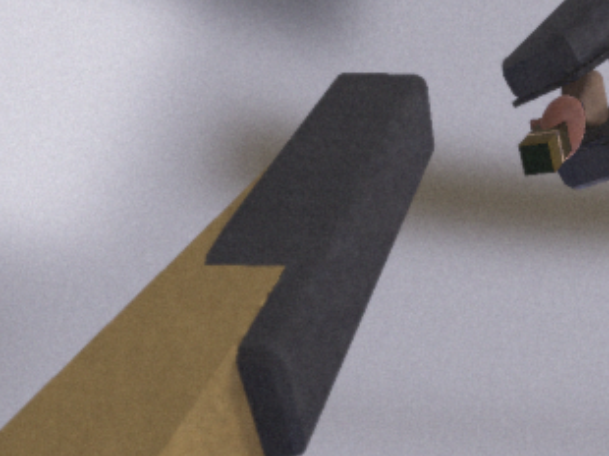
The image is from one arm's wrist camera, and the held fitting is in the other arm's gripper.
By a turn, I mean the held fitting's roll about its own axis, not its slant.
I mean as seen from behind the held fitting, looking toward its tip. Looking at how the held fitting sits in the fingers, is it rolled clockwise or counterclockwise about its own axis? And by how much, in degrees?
counterclockwise, 19 degrees
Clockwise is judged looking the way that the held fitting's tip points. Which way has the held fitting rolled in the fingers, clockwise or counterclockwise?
counterclockwise
